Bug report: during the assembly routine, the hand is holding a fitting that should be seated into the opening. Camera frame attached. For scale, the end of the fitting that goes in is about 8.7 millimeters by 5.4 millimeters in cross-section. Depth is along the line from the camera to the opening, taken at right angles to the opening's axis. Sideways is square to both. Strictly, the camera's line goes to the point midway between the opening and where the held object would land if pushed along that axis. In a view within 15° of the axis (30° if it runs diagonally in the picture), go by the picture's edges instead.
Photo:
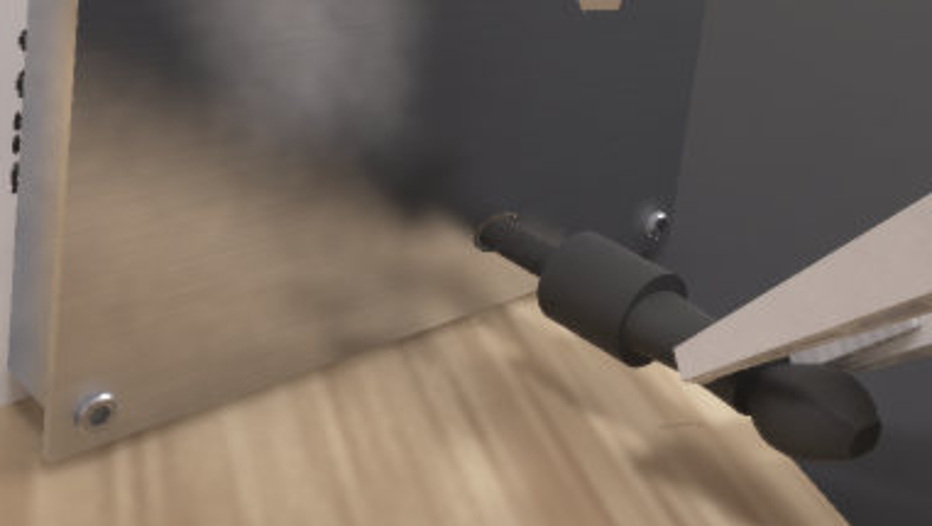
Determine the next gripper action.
Roll the fitting 8 degrees counterclockwise, as seen from its tail end. Then push it straight in.
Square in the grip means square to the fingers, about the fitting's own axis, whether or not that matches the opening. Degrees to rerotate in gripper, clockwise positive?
+16°
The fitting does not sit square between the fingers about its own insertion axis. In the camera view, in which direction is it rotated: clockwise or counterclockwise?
Counterclockwise
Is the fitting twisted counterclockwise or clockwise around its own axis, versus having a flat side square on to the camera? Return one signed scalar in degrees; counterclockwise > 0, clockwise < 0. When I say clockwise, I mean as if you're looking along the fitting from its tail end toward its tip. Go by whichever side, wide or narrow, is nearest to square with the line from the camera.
24
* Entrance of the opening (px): [496, 232]
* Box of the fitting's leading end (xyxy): [479, 218, 514, 246]
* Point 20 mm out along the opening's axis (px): [578, 278]
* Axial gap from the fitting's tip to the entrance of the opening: 0 mm
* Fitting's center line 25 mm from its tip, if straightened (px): [601, 291]
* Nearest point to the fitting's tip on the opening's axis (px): [496, 232]
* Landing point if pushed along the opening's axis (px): [496, 232]
